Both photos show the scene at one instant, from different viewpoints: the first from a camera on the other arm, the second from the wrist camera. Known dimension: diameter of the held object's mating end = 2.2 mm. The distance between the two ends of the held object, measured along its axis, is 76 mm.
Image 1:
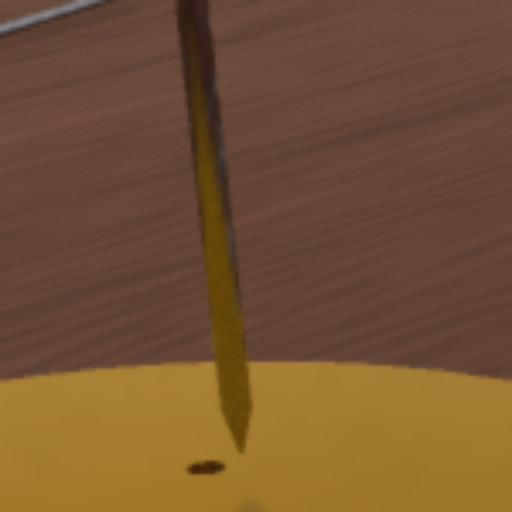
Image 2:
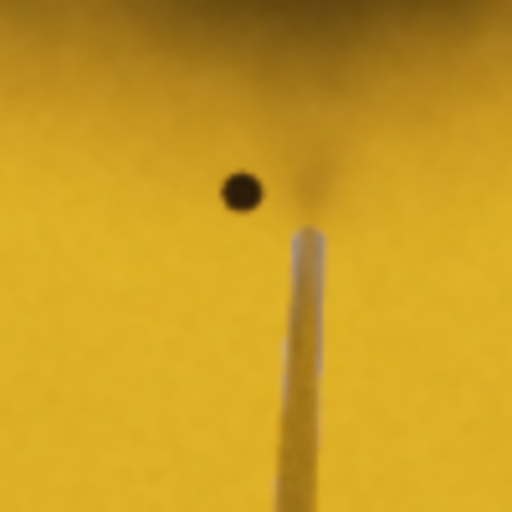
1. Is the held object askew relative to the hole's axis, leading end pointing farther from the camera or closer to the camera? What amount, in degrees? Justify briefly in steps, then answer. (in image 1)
Leading end at (241, 452)
30 mm back along its center line: (195, 34)
If it were straight, that would be at (207, 30)
The difference has a component of 2.7 px closer to the camera
At about 2.77 px/mm, that's 2.7 / 2.77 = 1.0 mm
Its tail end leans asin(1.0 / 30) = 2° that way, so its leading end points farther from the camera
Answer: 2 deg farther
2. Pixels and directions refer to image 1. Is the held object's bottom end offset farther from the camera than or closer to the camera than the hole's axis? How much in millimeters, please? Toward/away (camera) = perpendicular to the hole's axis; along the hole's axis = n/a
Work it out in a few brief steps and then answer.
Image 1: leading end at (241, 452), hole at (206, 468)
Image 2: leading end at (309, 227), hole at (242, 192)
Let g be the gap along the axis, d the offset away from image 1's camera, and s the offset to the right in image 1
s ≈ 2.6 mm
In image 1 it looks 0.9 mm out along the axis: 0.94 g + 0.33 d = 0.9
In image 2 it looks 1.6 mm out along the axis: 0.26 g - 0.66 d - 0.71 s = 1.6
Solving: g = 2.5 mm, d = -4.3 mm
Answer: 4.3 mm closer
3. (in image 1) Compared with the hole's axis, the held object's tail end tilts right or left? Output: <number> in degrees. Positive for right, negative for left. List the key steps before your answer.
Leading end at (241, 452)
30 mm back along its center line: (195, 34)
If it were straight, that would be at (207, 30)
The difference has a component of 12.0 px left
At about 15.01 px/mm, that's 12.0 / 15.01 = 0.8 mm
Its tail end leans asin(0.8 / 30) = 2° that way, so its leading end points right
Answer: -2
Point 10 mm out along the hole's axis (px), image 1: (194, 335)
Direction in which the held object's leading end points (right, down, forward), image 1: [0.09, 0.93, 0.36]
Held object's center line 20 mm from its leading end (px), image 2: (304, 327)
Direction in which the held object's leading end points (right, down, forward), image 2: [0.00, -0.30, 0.95]
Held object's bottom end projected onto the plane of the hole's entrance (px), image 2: (310, 217)
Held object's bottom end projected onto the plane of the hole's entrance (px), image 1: (244, 485)
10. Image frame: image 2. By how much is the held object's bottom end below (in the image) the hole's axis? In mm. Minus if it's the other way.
1.8
